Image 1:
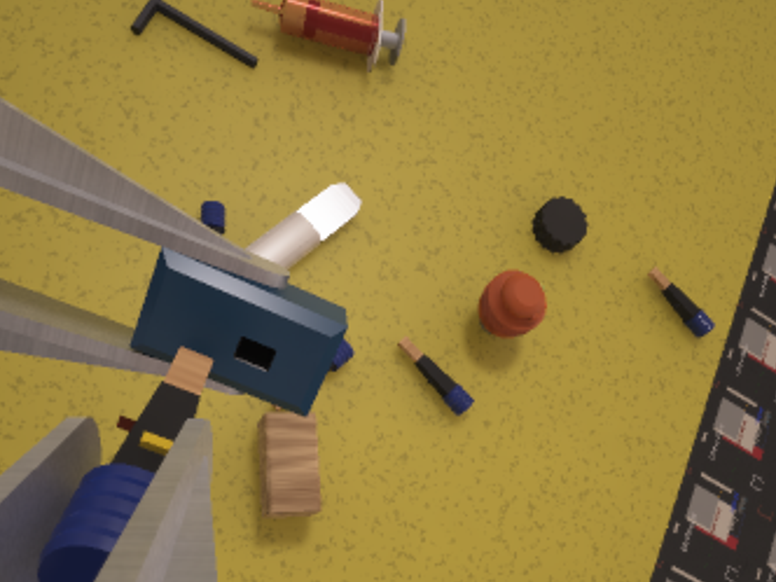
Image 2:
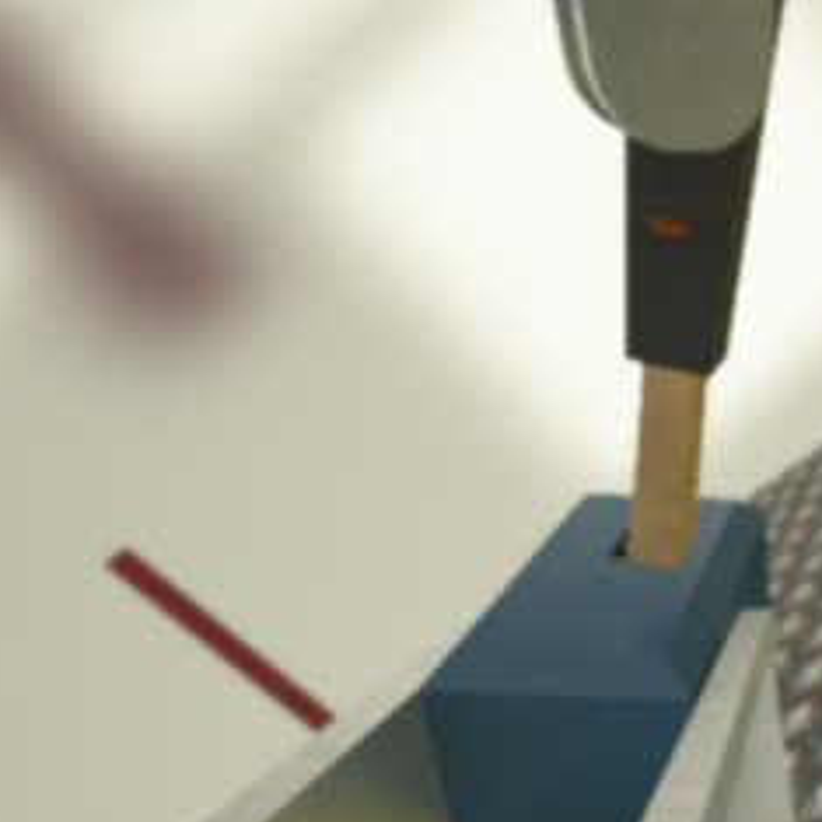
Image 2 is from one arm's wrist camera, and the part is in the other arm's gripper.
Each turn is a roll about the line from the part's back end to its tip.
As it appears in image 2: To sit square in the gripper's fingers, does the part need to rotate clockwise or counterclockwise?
Counterclockwise
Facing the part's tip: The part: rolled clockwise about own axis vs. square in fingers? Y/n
No
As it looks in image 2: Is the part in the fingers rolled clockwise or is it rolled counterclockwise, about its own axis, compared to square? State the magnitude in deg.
Clockwise, 22.5 degrees
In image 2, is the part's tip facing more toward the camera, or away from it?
Away
